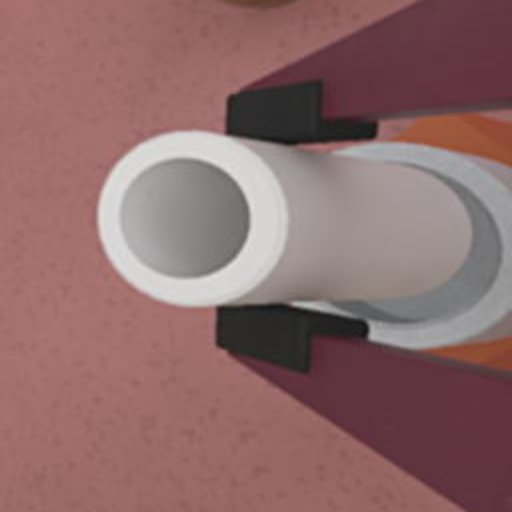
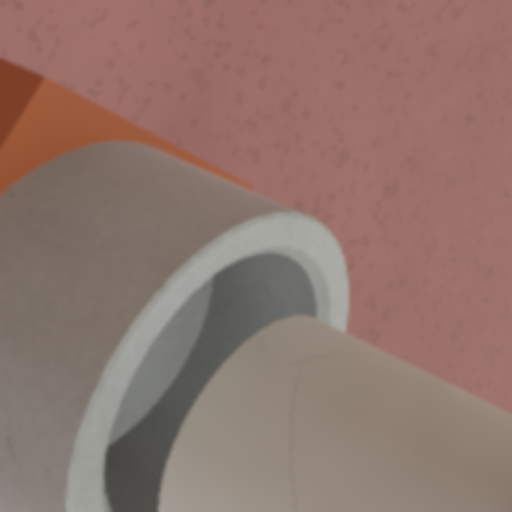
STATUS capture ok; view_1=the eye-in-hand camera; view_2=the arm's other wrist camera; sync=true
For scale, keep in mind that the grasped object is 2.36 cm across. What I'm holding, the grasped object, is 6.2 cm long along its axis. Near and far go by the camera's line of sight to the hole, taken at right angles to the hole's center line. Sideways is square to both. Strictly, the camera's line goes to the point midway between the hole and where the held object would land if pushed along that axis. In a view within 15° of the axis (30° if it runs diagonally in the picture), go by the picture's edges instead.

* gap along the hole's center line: 4.1 mm
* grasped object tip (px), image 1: (376, 229)
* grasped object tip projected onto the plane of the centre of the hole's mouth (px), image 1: (386, 230)
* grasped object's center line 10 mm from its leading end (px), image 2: (334, 479)
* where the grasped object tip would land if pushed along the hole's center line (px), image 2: (224, 417)

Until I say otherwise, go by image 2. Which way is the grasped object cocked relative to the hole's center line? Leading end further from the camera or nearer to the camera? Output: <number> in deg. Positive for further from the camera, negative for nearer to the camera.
0

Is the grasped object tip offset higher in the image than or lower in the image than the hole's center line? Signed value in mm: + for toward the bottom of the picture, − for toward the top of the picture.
2.0

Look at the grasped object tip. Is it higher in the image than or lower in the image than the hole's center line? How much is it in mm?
2.0 mm lower
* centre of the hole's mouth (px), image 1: (381, 244)
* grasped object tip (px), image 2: (255, 434)

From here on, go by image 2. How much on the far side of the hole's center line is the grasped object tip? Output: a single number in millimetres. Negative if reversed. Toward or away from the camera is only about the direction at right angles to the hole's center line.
1.7

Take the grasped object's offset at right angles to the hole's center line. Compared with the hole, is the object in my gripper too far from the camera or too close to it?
It's too far from the camera.
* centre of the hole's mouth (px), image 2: (228, 393)
